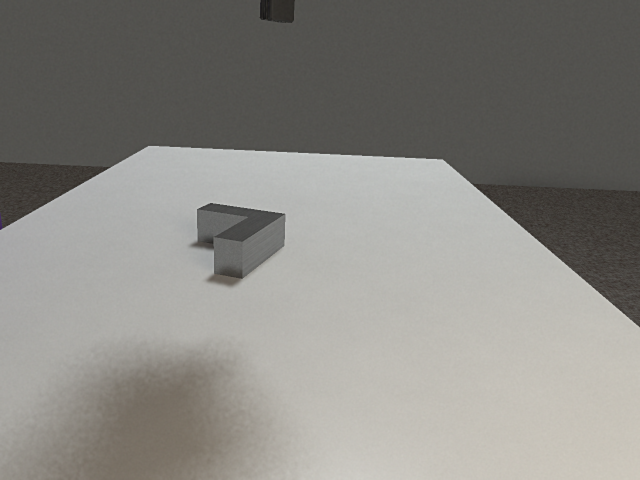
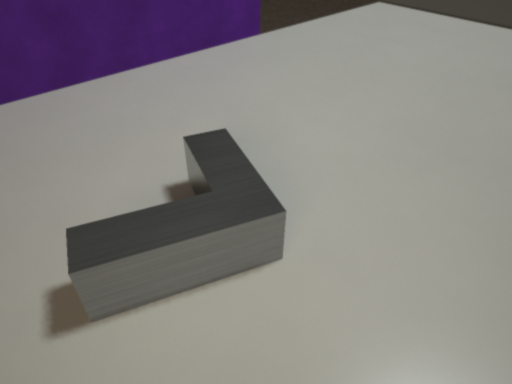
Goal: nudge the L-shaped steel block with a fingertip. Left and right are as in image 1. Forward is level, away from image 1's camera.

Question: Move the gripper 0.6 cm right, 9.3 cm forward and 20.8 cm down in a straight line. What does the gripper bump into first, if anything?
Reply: The L-shaped steel block
